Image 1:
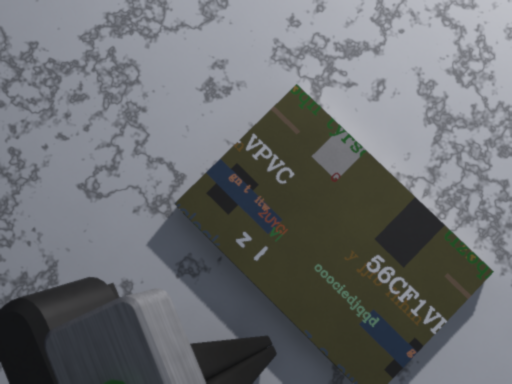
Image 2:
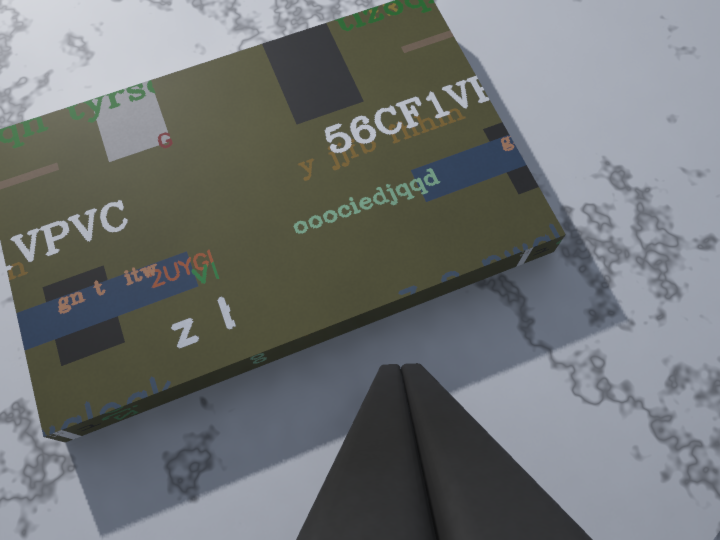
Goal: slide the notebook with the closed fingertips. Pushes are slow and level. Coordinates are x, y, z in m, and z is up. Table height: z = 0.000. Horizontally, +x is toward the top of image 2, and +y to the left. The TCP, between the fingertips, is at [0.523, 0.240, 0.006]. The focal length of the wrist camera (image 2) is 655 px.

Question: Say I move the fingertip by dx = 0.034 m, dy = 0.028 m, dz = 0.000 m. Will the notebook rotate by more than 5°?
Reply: No
